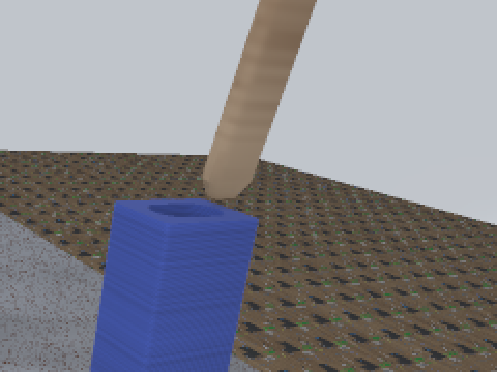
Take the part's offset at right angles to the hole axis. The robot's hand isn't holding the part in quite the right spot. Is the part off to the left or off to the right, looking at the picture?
It's off to the right.
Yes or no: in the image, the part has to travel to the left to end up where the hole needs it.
Yes
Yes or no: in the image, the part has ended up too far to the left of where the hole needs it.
No
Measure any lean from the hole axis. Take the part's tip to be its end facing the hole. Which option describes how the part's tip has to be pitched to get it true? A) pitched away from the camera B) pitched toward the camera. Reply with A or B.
B
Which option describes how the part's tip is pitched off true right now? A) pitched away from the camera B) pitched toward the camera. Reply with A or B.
A
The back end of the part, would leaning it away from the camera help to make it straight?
Yes
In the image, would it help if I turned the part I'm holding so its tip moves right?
Yes
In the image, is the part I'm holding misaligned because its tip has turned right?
No
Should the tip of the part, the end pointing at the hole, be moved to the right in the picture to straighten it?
Yes
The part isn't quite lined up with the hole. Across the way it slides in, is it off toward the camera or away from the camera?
away
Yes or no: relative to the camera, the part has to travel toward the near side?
Yes
